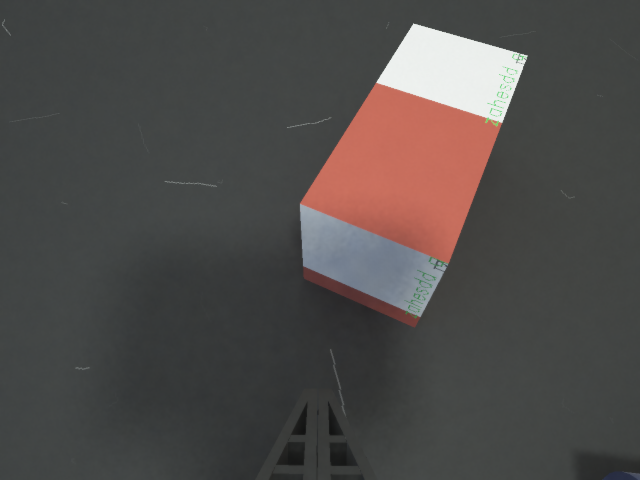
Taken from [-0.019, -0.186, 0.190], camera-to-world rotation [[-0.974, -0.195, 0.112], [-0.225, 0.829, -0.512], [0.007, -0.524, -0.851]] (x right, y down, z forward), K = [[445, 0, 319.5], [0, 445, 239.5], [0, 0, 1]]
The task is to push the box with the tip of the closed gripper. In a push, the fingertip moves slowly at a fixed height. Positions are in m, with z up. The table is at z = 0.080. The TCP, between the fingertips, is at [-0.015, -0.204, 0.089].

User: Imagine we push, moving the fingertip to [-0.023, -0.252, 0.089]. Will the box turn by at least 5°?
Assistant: No.

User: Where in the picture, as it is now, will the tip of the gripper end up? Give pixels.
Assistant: [388, 237]

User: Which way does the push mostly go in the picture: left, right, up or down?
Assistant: up

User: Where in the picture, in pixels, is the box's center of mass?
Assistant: [414, 168]

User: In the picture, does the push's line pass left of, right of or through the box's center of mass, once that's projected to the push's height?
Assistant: Through it

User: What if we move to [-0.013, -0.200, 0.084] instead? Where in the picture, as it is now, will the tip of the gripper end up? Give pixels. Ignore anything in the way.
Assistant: [304, 433]

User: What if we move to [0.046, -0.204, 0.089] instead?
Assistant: [60, 351]
